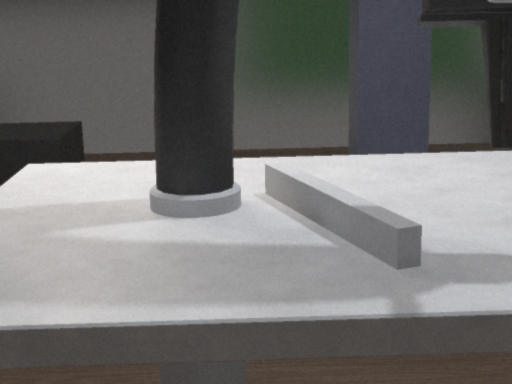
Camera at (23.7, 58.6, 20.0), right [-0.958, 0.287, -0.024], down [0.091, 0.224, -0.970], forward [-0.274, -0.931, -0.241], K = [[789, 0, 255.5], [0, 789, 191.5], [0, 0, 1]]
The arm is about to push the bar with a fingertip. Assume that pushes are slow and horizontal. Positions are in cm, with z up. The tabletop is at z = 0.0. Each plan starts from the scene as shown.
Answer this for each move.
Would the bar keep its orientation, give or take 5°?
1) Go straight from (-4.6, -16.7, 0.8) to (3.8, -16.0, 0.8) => No.
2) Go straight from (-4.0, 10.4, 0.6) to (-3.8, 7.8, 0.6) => Yes.
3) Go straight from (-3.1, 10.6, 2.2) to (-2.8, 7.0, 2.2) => Yes.
